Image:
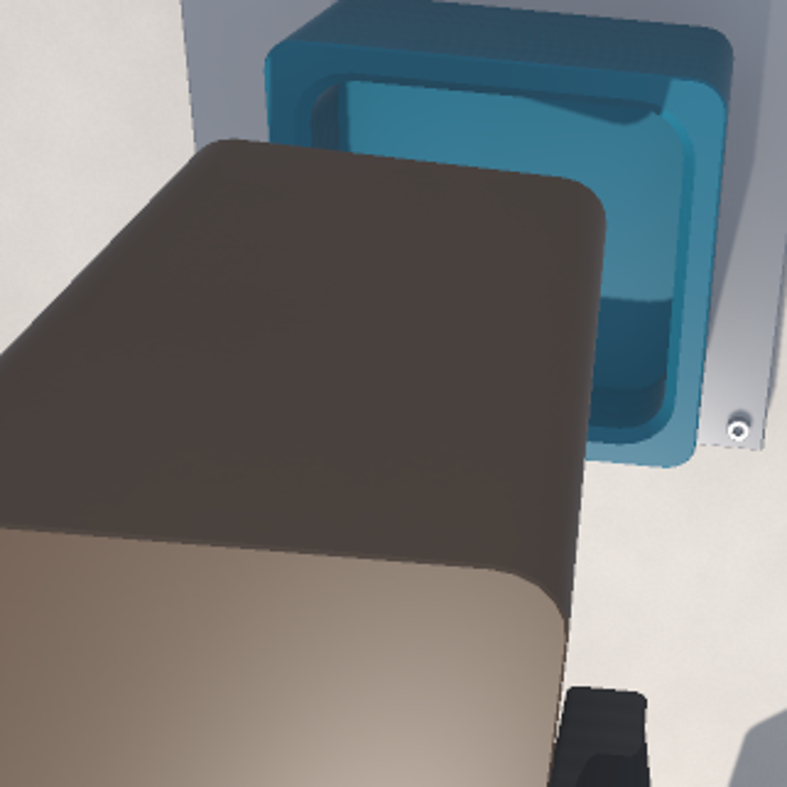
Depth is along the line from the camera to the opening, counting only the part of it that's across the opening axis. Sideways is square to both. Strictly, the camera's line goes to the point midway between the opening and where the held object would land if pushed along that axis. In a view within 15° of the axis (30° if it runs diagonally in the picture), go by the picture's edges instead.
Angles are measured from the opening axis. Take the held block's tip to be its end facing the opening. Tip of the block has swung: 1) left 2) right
1
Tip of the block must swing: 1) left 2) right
2
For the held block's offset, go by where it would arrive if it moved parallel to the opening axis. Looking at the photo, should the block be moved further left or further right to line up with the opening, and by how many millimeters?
Further right, 8 mm
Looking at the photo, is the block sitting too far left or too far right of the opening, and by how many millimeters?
Too far left, 8 mm
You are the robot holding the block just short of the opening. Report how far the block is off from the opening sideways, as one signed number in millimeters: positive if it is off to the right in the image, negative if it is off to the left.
-8 mm
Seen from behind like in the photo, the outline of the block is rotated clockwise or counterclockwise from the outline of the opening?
clockwise
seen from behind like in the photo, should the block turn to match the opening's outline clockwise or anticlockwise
anticlockwise
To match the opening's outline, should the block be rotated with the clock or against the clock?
against
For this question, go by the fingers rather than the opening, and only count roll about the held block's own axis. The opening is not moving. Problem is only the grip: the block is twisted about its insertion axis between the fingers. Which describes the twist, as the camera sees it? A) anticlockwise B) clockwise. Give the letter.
B
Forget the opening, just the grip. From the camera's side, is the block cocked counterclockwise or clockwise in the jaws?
clockwise
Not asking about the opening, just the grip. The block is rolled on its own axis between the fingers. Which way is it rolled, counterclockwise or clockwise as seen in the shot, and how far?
Clockwise, 4°
